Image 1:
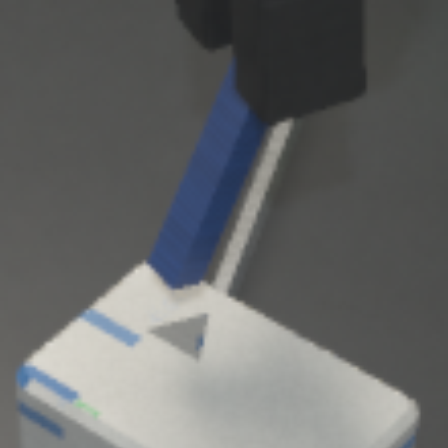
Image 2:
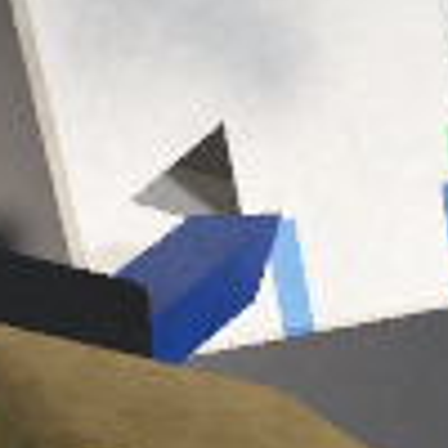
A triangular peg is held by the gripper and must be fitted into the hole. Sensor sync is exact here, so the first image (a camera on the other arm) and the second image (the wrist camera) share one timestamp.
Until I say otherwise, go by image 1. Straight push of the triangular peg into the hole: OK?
No. Tilt the triangular peg's tail end 20° left and 24° to the near side, pivoting on its tip. Turn it 28° counterclockwise, as seen from its tail end. Shift the triangular peg 2 mm right and 2 mm to the far side. Then guide it straight in.
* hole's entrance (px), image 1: (184, 334)
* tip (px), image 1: (172, 281)
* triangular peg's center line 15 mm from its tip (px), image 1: (217, 175)
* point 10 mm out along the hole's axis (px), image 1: (186, 279)
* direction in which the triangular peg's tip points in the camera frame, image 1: [-0.35, 0.85, 0.38]
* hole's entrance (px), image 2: (199, 187)
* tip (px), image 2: (244, 241)
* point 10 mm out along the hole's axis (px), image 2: (203, 239)
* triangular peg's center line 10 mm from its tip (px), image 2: (170, 301)
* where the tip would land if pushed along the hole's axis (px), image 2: (237, 180)
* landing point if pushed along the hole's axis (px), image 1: (170, 346)
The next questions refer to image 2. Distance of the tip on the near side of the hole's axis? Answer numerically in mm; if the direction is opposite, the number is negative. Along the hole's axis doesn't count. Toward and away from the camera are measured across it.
0
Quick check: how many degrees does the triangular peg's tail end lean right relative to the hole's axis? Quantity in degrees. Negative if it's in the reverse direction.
-31
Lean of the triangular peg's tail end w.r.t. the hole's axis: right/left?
left
